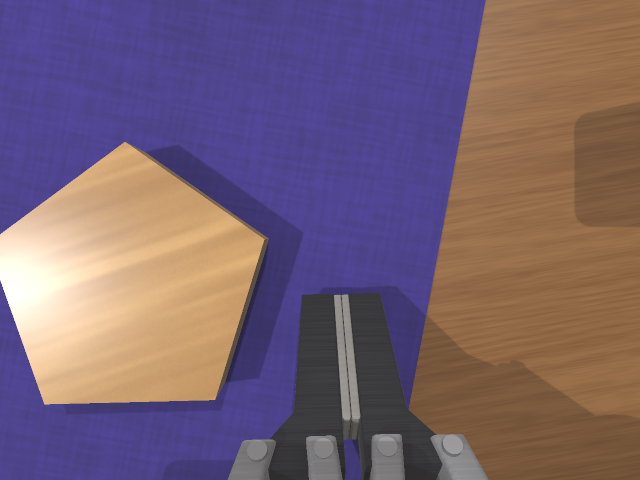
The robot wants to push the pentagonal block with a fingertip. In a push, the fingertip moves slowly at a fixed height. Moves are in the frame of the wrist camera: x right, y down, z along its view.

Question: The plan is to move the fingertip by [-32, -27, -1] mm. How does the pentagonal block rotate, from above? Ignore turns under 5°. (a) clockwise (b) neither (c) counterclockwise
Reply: c

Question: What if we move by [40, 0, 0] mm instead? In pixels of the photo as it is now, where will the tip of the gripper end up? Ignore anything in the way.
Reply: [466, 306]
